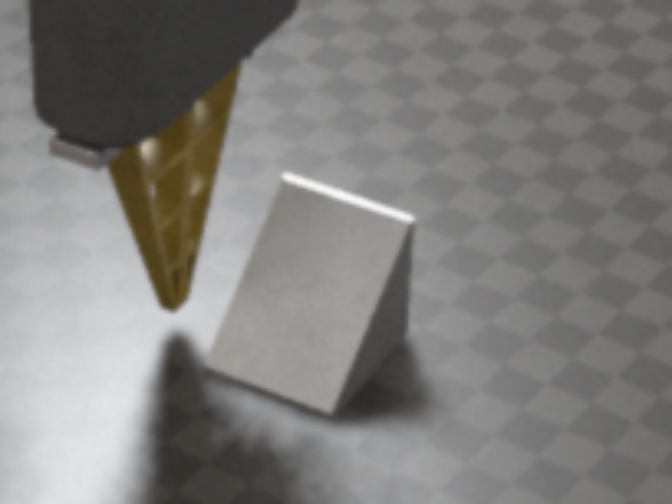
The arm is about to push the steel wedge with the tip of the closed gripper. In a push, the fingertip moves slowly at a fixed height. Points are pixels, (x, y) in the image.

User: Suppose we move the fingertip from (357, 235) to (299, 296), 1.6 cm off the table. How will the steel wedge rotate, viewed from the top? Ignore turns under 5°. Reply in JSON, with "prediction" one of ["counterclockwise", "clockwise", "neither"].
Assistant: {"prediction": "counterclockwise"}
